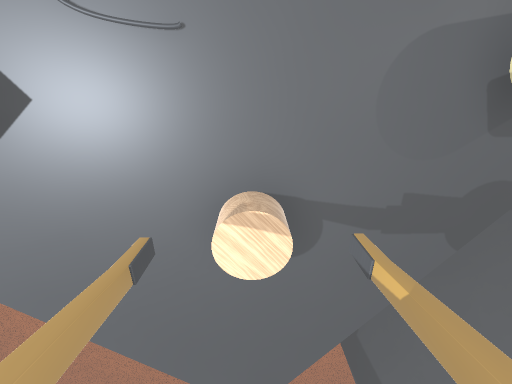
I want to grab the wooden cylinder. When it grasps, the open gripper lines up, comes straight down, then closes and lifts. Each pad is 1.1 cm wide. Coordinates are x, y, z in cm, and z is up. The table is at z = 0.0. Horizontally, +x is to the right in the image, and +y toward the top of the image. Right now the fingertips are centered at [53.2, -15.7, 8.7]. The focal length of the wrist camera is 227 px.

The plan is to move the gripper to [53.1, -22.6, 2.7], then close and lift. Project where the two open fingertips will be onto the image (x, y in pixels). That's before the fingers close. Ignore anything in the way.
[191, 271] and [310, 268]

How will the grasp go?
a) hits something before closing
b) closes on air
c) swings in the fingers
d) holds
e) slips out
e

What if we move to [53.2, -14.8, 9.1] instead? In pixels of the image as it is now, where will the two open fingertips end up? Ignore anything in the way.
[148, 235] and [354, 231]

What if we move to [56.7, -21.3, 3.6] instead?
[229, 265] and [355, 263]

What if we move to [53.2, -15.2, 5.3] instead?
[172, 209] and [330, 206]

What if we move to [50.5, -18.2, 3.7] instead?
[149, 236] and [285, 234]

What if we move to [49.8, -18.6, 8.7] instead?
[104, 287] and [287, 283]

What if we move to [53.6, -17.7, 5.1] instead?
[183, 239] and [330, 237]

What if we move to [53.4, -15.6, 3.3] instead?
[184, 203] and [323, 201]

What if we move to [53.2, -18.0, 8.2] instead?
[163, 273] and [340, 269]
